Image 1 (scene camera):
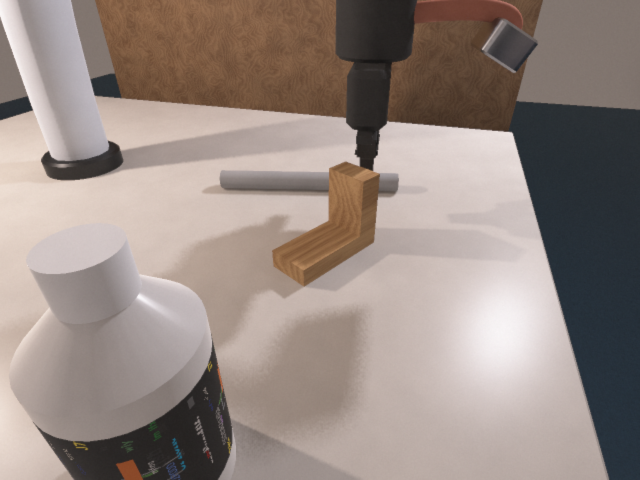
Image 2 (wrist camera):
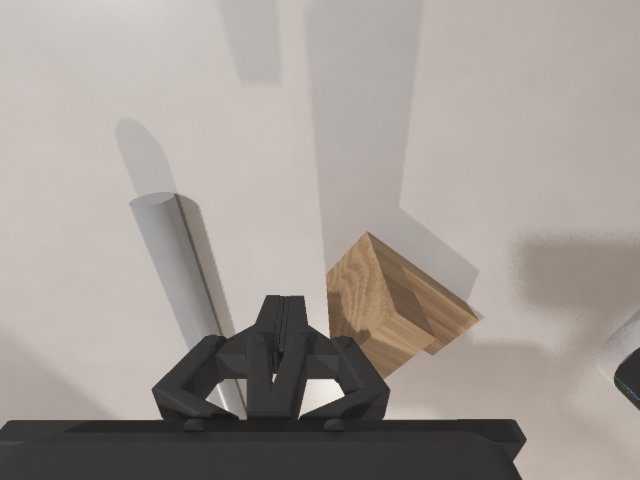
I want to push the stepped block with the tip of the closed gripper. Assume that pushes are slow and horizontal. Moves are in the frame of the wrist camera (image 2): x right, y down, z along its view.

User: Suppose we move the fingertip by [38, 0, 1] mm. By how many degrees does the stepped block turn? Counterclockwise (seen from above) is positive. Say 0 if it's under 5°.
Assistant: -21
